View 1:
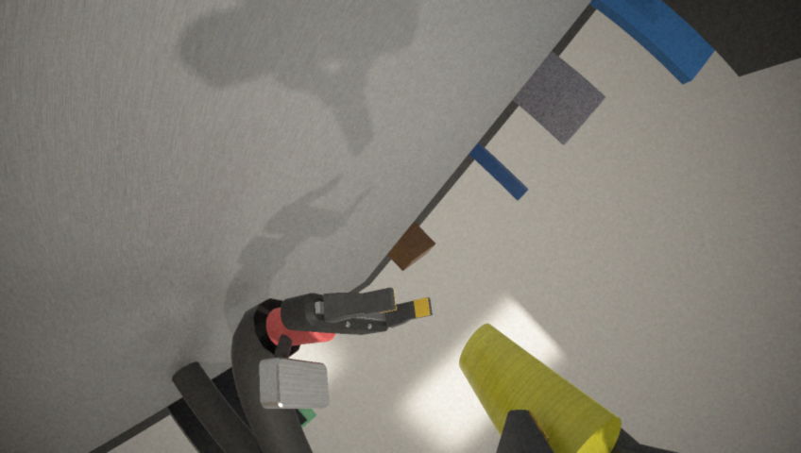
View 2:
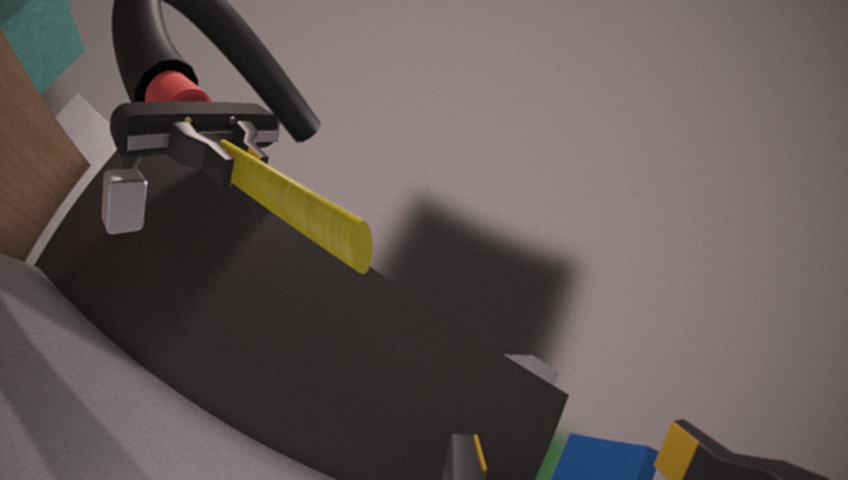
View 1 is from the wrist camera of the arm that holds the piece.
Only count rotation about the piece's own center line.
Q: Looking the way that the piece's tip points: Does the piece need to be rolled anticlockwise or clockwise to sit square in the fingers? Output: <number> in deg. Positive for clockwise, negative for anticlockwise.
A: -25
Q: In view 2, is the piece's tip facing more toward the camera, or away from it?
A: toward
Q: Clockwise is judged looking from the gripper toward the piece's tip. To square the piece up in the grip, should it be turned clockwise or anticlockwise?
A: anticlockwise
